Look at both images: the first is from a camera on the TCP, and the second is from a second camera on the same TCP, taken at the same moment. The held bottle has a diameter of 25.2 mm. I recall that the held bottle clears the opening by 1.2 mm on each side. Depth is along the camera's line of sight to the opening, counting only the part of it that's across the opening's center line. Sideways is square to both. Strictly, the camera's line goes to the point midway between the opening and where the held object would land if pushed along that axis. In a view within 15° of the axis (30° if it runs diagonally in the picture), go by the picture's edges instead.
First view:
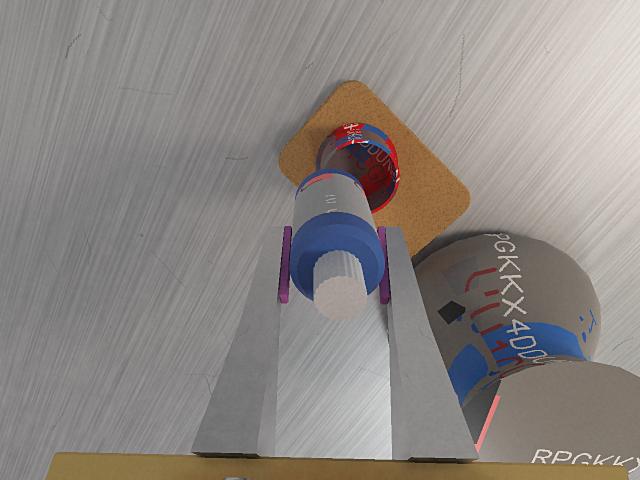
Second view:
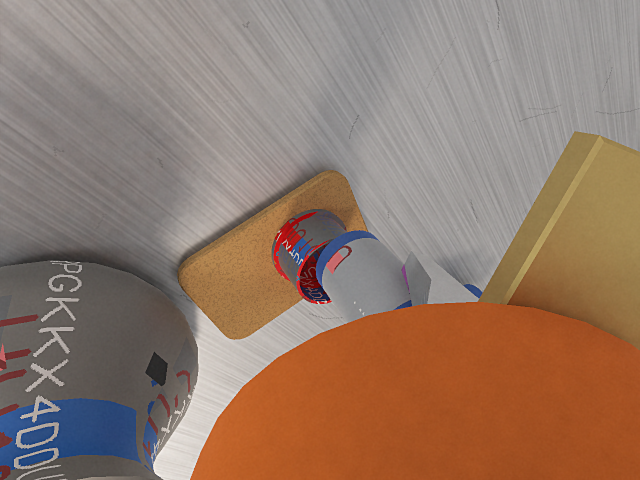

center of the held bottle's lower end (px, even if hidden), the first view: [330, 200]
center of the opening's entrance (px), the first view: [359, 179]
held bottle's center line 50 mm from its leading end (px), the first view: [338, 275]
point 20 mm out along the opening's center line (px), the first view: [363, 198]
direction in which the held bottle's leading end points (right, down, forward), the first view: [-0.02, -0.47, 0.88]
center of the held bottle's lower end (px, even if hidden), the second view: [346, 259]
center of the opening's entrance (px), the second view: [332, 271]
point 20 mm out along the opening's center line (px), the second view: [359, 302]
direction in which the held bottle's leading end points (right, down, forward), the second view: [-0.41, -0.50, 0.76]
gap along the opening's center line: 9.9 mm
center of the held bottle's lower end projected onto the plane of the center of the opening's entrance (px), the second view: [333, 245]
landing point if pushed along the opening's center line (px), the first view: [329, 191]
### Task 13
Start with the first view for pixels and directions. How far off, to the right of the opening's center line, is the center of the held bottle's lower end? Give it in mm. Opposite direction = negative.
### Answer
-11.6
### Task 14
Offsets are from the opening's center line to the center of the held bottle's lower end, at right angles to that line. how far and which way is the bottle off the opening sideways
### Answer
11.6 mm left
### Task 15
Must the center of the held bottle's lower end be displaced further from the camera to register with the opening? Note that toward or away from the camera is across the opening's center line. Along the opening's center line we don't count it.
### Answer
no
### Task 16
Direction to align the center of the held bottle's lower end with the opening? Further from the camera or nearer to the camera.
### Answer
nearer
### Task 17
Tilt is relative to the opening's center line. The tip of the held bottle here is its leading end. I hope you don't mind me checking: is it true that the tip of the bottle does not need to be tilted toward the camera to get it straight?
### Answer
Yes
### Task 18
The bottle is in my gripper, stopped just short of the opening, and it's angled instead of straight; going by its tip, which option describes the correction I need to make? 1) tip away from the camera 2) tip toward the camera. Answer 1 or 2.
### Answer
1
